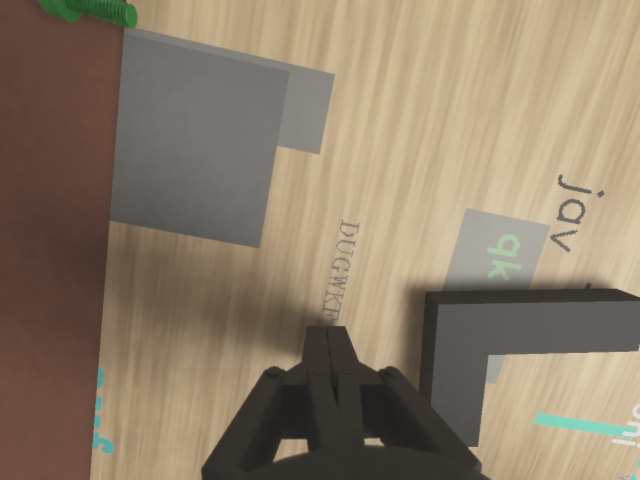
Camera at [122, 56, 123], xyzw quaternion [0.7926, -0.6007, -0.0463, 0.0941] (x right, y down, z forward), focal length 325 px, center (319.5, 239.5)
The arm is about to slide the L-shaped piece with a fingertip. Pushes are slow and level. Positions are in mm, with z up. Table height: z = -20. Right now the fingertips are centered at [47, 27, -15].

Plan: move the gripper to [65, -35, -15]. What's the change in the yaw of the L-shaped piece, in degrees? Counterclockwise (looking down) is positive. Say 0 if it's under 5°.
0

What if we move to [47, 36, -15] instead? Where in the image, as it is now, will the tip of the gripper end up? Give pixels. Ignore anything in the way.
[305, 342]
